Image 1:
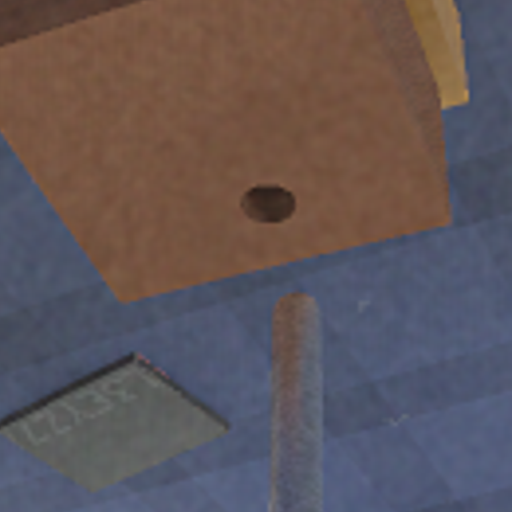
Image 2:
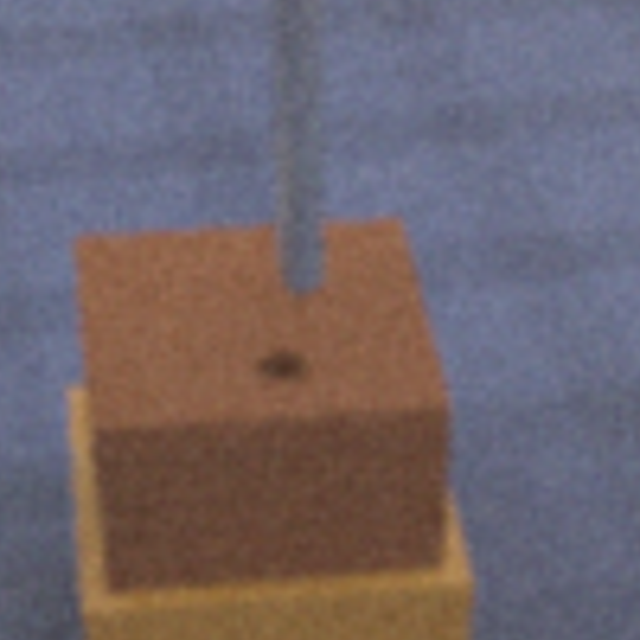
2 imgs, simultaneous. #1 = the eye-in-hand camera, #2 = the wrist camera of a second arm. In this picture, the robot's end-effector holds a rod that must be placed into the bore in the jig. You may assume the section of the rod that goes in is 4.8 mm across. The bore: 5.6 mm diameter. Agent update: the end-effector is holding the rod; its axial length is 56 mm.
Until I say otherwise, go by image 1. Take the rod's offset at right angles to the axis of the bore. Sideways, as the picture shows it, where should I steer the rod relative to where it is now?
Further left

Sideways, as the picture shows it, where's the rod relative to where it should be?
Too far right

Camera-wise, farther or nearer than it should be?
Farther

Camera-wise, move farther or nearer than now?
Nearer
